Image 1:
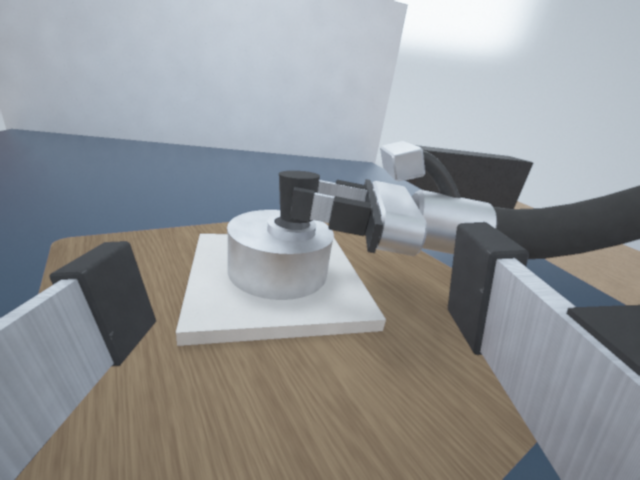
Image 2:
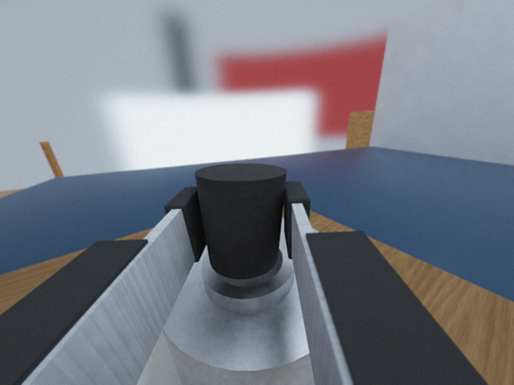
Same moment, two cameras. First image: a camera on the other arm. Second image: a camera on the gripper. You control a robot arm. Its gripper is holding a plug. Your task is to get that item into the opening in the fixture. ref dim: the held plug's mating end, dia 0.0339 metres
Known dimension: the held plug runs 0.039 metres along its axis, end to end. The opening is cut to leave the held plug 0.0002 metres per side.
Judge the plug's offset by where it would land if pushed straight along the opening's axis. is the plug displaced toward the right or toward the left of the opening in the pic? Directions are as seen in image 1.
toward the right
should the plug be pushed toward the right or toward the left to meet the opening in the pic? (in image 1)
toward the left
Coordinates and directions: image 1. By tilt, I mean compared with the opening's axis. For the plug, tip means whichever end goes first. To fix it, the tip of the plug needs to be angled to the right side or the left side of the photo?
It needs to be angled to the left side.
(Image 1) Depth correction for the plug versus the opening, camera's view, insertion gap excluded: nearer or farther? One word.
farther
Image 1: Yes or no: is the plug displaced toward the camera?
Yes
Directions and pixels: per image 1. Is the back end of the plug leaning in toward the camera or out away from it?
away
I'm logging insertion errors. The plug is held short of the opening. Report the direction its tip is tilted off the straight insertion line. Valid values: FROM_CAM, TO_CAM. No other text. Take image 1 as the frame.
TO_CAM
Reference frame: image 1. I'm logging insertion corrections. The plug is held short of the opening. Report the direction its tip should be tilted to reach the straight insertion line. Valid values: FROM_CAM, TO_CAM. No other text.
FROM_CAM
